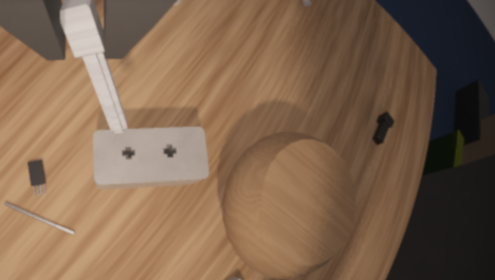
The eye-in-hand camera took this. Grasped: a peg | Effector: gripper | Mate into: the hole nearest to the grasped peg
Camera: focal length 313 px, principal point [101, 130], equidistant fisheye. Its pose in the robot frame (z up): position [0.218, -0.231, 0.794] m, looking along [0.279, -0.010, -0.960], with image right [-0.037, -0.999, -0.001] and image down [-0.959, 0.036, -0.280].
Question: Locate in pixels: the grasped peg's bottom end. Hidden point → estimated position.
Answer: [119, 126]
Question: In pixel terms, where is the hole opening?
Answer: [128, 152]
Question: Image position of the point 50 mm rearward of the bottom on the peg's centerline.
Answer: [86, 35]
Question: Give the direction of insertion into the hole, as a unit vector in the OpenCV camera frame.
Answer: [0.00, 0.28, 0.96]
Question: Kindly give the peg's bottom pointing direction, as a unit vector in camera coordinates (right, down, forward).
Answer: [0.27, 0.65, 0.71]
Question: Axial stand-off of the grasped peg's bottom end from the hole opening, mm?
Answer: Hard to tell when looking along the axis: roughly 52 to 73 mm. A look from the side would settle it.
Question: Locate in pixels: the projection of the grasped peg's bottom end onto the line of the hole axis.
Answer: [138, 127]
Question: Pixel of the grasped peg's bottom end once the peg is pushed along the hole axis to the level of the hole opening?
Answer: [114, 152]
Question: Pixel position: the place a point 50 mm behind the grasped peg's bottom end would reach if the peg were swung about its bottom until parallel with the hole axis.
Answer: [127, 80]
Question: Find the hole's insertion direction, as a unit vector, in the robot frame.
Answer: [0.00, 0.00, -1.00]
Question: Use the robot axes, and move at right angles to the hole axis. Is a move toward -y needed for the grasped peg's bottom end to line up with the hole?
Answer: Yes
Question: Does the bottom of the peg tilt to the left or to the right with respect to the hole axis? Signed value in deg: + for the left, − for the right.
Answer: -16
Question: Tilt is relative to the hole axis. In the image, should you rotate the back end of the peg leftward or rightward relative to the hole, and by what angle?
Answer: Rightward, 16°
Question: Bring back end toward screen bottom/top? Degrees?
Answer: Toward screen bottom, 25°
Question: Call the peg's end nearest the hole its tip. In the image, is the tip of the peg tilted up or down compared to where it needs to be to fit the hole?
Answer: down
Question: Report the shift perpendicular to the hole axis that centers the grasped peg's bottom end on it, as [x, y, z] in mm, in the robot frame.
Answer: [-0.5, -8.9, 0.0]
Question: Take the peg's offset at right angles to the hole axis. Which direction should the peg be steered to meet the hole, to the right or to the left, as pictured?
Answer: It should be steered to the right.
